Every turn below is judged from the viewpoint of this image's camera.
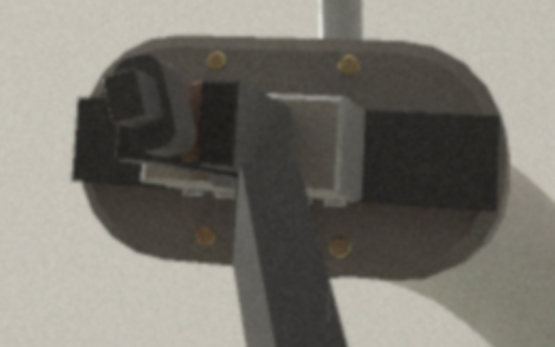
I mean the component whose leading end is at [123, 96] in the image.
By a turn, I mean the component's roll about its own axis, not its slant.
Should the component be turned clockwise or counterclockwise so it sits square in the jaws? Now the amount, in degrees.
17.2 degrees clockwise
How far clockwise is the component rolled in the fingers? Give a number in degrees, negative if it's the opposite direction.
-17.2
